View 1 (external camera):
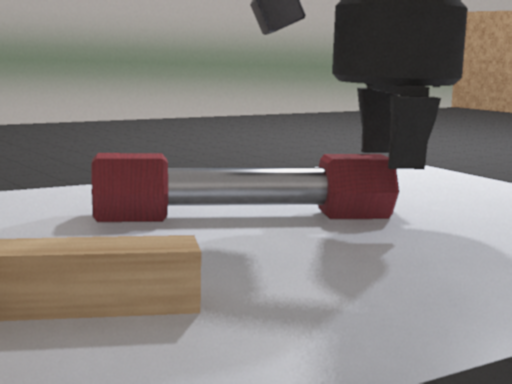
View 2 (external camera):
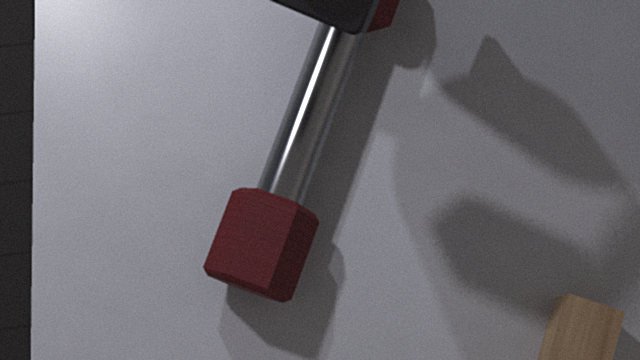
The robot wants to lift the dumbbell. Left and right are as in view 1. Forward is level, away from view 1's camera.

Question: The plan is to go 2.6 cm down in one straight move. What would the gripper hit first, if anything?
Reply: Nothing
